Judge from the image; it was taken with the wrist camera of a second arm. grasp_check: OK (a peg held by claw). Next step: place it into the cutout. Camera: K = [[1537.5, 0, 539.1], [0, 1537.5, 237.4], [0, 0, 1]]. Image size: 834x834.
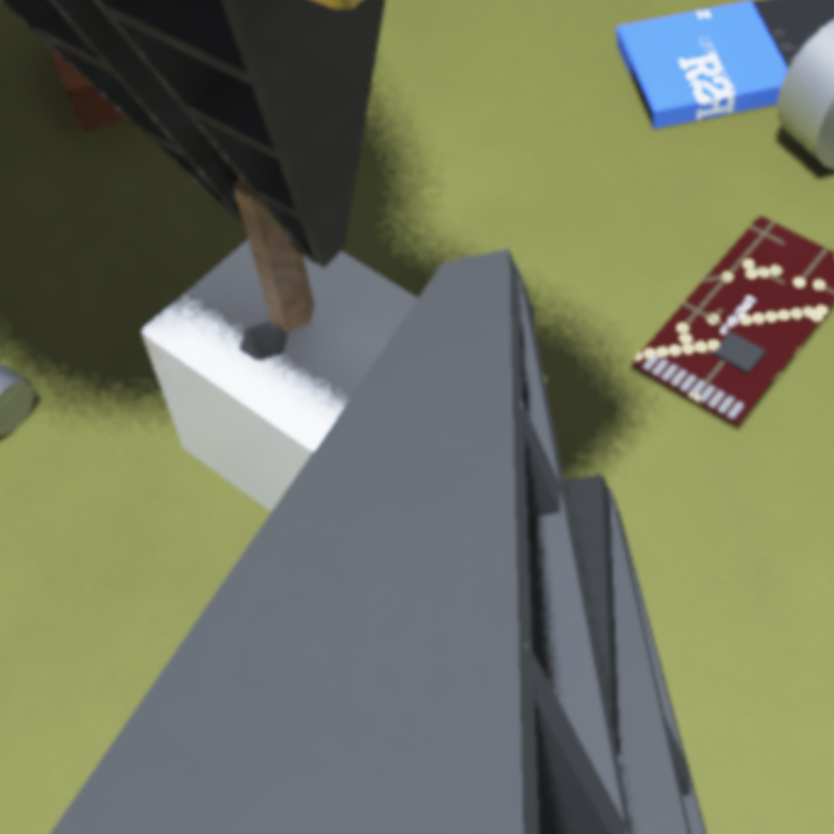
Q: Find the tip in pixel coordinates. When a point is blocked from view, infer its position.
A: (293, 314)

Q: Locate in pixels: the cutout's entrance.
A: (263, 341)

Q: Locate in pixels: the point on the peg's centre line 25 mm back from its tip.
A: (267, 214)

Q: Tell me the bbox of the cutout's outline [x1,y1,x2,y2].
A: [239, 321, 288, 361]

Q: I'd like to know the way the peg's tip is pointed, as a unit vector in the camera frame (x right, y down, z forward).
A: [0.03, 0.62, 0.78]

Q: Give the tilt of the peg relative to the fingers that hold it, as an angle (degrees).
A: 10 degrees

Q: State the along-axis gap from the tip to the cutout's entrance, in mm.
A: 4 mm

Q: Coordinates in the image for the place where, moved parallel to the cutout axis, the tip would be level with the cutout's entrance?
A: (296, 328)

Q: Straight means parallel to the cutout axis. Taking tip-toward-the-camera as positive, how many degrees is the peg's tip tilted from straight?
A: -3 degrees

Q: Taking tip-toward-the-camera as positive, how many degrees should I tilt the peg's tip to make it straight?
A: 3 degrees
